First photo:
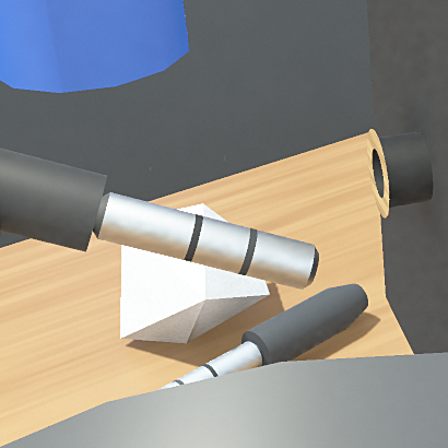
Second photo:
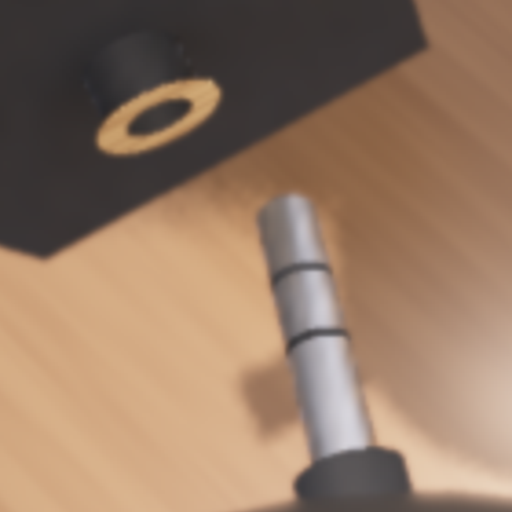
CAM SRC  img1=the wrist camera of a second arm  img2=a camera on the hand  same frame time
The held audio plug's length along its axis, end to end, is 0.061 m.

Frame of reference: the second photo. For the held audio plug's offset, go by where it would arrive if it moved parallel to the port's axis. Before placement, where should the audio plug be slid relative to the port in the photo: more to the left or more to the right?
It should be slid more to the left.

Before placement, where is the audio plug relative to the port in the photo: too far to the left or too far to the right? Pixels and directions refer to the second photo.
It's too far to the right.

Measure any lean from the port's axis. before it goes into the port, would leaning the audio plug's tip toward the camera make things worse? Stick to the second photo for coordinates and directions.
no

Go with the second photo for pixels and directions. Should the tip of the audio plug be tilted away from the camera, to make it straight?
No

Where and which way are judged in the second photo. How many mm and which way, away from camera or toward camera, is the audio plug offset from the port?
9.1 mm away from the camera.
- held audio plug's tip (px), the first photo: (314, 268)
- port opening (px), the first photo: (378, 173)
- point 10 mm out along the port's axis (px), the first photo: (307, 184)
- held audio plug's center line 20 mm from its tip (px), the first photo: (170, 232)
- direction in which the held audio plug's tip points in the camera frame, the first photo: [0.94, 0.26, 0.22]
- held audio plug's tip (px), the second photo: (283, 208)
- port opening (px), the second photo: (159, 117)
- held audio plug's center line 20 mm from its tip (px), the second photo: (325, 376)
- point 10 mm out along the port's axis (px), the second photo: (204, 207)
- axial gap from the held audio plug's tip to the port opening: 10.9 mm
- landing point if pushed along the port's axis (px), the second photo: (237, 118)
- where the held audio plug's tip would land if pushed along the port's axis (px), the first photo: (391, 255)

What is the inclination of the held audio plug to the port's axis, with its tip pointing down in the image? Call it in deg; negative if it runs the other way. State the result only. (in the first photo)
24

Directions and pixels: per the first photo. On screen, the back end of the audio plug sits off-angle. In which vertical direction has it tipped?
Up
